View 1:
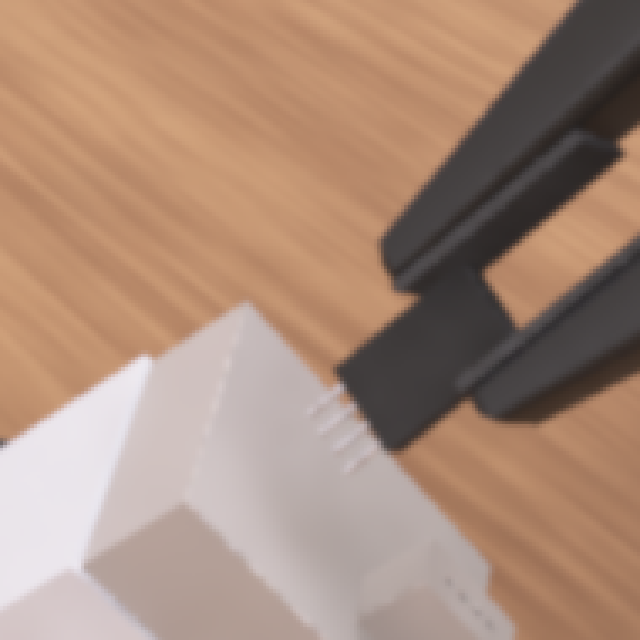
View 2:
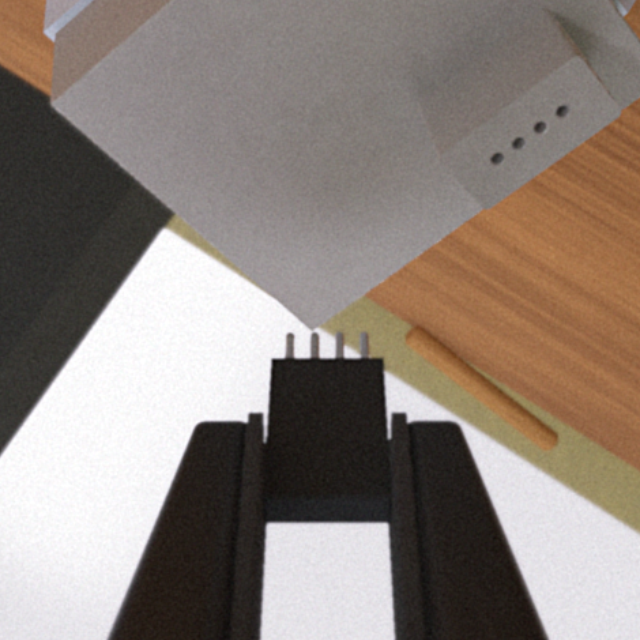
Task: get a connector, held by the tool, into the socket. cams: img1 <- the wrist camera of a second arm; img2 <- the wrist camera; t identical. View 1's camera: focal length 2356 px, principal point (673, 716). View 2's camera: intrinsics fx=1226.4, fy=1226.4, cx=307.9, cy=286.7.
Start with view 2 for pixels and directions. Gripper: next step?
Tilt the connector's rear end 6.8° to the right and 5.4° away from the viewer, pivoting on its tip. Twist it 38.7° anticlockwise, as seen from its rear end. Move the connector 25.6 mm to the right and 13.0 mm toward the viewer. Then guide it straight in.
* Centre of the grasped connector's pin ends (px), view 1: (328, 442)
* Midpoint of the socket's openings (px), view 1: (470, 604)
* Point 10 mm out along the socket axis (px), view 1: (538, 566)
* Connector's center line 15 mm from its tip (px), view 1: (428, 361)
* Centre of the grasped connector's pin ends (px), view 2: (327, 335)
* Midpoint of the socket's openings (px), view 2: (530, 135)
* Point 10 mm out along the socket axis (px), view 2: (560, 192)
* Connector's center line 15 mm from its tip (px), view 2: (327, 432)
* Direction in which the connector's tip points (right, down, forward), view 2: [0.01, -0.57, 0.82]
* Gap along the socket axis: 2.7 mm
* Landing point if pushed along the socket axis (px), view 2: (323, 318)
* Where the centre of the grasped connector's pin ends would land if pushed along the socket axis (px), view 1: (309, 454)
